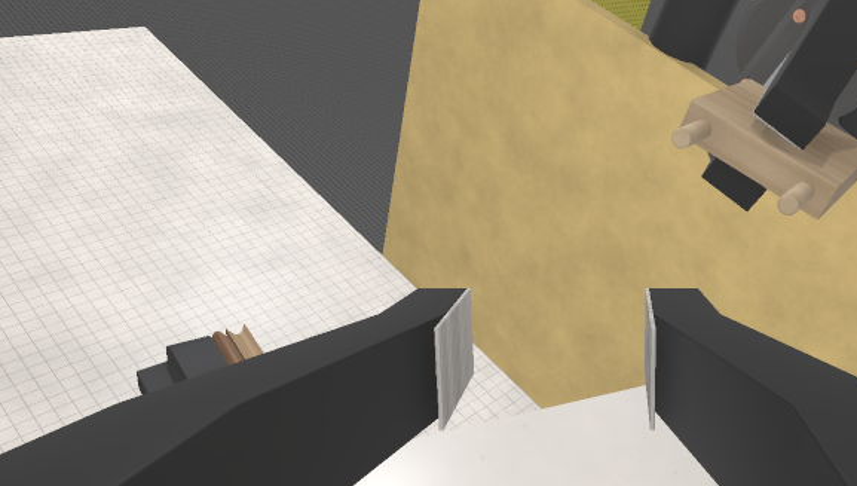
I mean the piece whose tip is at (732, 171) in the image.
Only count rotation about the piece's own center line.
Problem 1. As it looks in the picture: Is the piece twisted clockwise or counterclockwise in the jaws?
counterclockwise
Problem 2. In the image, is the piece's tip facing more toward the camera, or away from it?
toward
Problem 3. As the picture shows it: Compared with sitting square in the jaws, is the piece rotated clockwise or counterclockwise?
counterclockwise
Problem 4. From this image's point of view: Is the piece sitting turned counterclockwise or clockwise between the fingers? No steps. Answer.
counterclockwise
